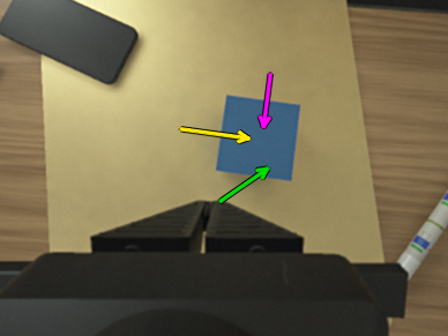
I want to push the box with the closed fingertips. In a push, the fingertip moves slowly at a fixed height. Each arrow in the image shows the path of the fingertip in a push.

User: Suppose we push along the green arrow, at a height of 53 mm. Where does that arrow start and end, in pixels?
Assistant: From (220, 200) to (267, 168)

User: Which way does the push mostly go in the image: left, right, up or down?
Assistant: right

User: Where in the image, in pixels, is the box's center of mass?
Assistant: (255, 140)

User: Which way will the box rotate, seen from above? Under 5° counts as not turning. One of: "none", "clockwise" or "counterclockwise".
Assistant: counterclockwise
